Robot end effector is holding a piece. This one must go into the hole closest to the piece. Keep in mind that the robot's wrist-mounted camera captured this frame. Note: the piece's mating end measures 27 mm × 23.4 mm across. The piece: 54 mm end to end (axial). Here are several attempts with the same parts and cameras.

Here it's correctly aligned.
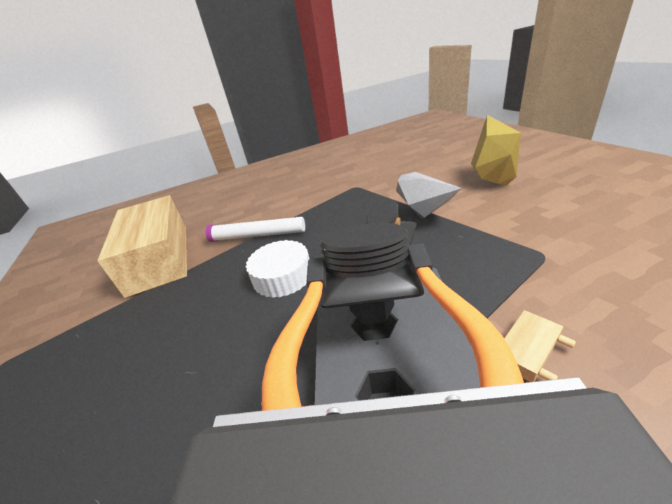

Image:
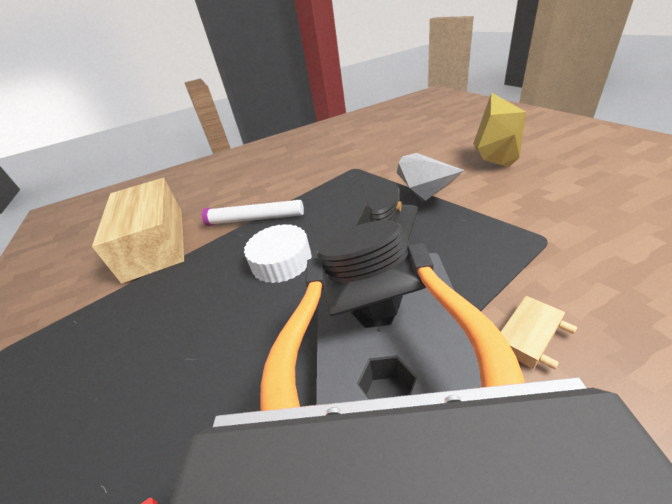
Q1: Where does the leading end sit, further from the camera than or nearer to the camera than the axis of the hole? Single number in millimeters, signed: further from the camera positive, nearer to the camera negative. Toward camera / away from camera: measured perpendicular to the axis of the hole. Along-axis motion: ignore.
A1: -0.1
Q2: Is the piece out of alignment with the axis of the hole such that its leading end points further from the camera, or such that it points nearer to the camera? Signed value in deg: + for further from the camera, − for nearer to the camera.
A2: 2
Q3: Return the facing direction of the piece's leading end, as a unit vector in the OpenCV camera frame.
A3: [0.32, 0.72, 0.62]
